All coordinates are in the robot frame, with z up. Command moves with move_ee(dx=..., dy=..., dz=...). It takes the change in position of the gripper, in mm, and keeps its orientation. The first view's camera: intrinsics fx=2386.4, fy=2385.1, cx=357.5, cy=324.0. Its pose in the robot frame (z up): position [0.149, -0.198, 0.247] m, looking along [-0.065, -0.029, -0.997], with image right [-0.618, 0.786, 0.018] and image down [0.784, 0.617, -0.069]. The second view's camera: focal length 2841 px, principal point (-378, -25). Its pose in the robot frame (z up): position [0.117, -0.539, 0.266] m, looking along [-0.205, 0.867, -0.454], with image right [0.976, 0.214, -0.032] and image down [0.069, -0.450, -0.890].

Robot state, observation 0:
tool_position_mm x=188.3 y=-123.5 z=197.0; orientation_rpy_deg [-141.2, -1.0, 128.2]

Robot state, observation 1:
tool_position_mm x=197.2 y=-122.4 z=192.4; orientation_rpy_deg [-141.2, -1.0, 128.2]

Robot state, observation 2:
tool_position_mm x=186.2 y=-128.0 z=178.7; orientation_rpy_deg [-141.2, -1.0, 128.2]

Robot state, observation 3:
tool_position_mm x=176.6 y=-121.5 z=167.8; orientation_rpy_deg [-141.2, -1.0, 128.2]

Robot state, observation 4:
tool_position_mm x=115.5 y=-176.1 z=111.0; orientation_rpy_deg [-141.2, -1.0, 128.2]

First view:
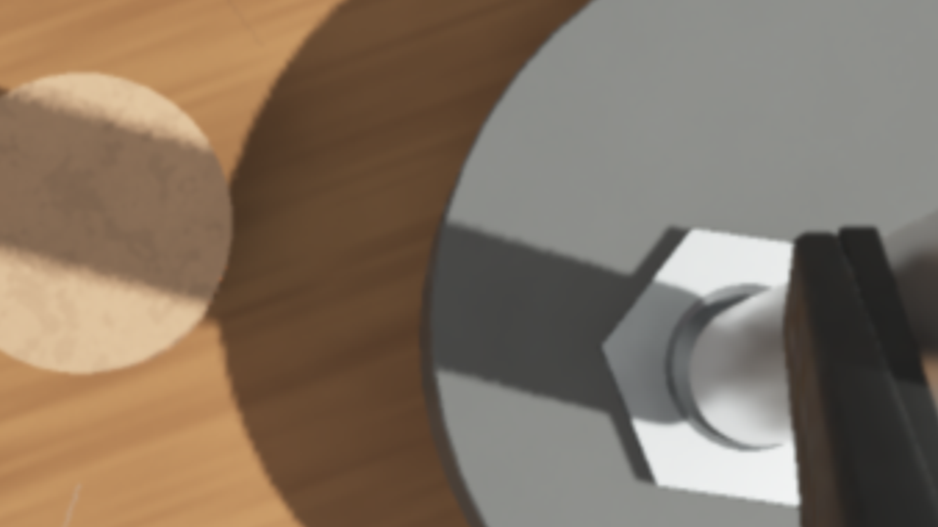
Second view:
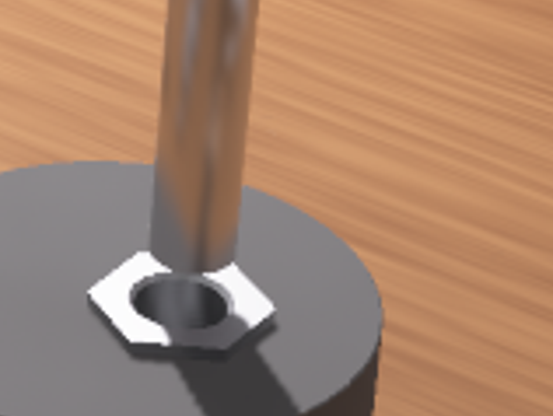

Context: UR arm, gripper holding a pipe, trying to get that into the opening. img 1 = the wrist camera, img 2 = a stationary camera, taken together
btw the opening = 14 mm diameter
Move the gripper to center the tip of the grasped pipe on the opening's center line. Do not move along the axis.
move_ee(dx=-1.1, dy=-0.2, dz=0.0)
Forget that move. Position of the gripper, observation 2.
x=186.2 y=-128.0 z=178.7
